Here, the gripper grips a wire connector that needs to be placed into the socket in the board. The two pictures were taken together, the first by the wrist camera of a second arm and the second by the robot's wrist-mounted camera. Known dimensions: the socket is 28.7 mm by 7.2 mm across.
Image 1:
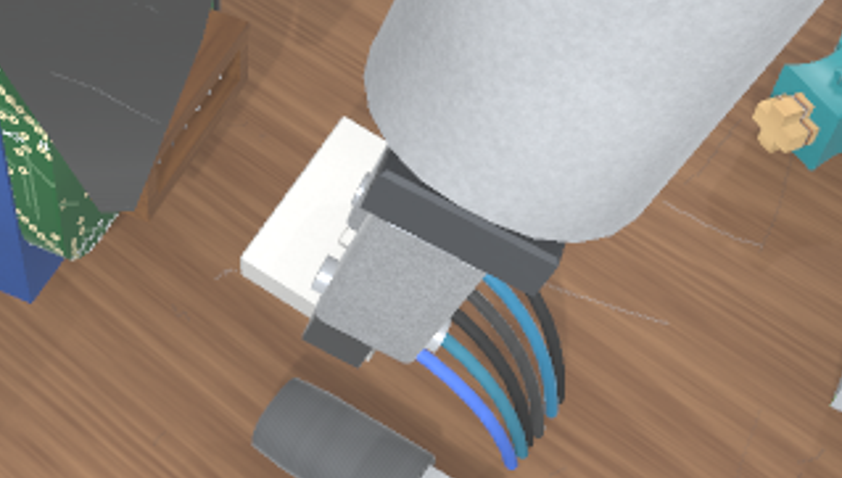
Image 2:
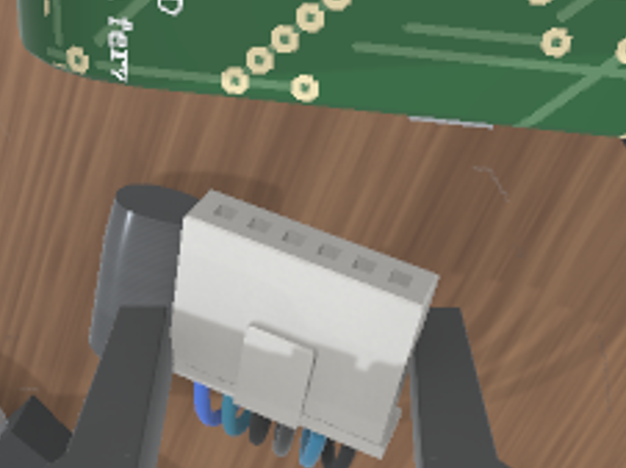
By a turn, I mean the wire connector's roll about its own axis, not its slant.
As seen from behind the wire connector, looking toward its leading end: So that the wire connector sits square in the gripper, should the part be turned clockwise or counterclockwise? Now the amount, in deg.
clockwise, 20°
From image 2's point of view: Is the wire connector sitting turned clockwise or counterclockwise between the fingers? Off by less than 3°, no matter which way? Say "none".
clockwise
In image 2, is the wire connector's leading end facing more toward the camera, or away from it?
toward
